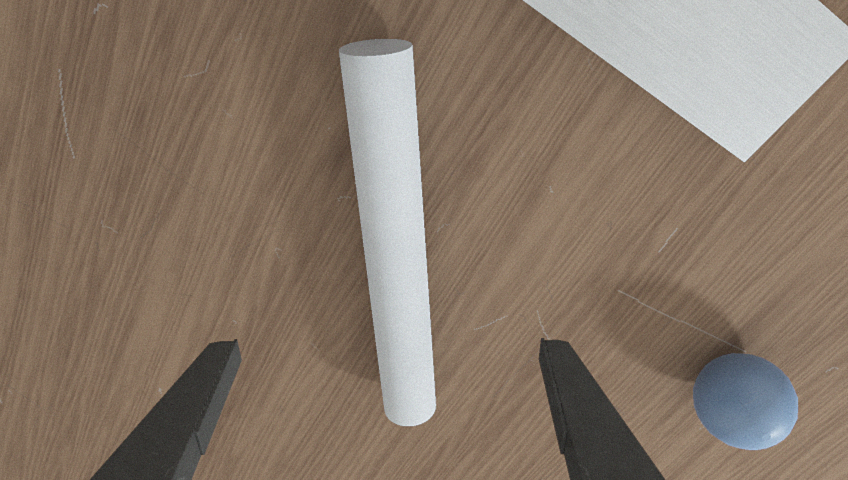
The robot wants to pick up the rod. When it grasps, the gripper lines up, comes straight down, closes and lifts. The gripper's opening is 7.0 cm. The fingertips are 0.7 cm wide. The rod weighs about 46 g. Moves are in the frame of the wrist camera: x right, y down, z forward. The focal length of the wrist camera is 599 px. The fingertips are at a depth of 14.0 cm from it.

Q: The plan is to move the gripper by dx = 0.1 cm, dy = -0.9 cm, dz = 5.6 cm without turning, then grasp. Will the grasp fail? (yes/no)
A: yes

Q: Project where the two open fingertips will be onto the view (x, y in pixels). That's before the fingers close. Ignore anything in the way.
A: (296, 290) and (510, 289)
